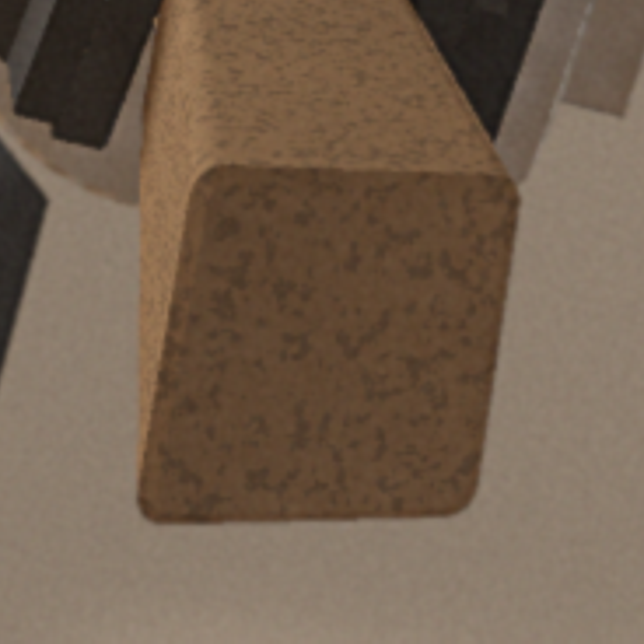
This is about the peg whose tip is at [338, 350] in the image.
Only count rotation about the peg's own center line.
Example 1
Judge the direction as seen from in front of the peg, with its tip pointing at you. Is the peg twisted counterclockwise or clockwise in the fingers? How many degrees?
11 deg counterclockwise
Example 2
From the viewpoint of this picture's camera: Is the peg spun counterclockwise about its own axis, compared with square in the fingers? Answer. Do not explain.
yes
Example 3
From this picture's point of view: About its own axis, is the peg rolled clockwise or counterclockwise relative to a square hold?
counterclockwise
